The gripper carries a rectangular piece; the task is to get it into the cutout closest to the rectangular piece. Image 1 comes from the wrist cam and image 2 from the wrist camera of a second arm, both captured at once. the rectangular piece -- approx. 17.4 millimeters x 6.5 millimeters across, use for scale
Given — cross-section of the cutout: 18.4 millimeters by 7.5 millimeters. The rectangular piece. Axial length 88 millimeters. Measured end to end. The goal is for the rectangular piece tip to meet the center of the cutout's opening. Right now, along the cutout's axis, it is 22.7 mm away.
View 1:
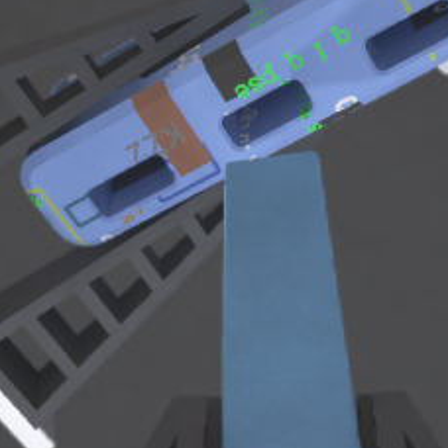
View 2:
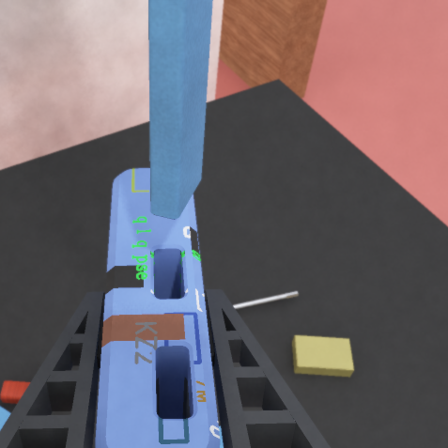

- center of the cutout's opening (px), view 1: x=267, y=115
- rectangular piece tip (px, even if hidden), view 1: x=273, y=171
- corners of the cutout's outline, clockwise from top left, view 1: x=218, y=121, x=298, y=77, x=316, y=109, x=237, y=151
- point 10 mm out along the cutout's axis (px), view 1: x=267, y=135
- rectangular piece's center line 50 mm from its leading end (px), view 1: x=282, y=316
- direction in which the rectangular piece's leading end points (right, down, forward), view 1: [-0.06, -0.59, 0.81]
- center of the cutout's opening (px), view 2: x=168, y=270
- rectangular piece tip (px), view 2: x=176, y=196
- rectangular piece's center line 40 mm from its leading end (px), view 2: x=182, y=4
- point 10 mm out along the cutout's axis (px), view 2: x=168, y=240
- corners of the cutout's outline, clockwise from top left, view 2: x=153, y=246, x=181, y=246, x=185, y=296, x=154, y=297
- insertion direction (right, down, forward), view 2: [0.01, 0.70, 0.71]
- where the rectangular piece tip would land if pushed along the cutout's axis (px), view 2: x=175, y=270
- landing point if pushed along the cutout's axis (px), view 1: x=272, y=122
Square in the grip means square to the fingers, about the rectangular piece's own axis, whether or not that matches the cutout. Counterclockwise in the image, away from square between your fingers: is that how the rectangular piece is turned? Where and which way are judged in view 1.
Yes
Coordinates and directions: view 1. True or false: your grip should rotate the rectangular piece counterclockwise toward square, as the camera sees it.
False
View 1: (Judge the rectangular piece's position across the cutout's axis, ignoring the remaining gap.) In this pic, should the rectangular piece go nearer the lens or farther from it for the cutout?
Nearer
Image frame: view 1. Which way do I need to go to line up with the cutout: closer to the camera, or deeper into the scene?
Closer to the camera.
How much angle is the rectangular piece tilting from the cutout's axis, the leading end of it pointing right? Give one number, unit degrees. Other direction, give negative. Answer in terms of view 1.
-1
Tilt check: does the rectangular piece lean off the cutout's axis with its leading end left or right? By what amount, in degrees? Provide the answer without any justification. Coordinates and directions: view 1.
left, 1°
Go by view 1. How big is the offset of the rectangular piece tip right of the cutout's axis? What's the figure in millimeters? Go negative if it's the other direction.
1.0
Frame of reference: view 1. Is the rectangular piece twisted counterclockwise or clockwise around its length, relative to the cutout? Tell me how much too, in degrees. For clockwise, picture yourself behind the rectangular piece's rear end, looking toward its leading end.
clockwise, 22°
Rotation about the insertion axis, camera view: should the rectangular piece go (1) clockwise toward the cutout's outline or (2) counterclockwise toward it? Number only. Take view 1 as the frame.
2
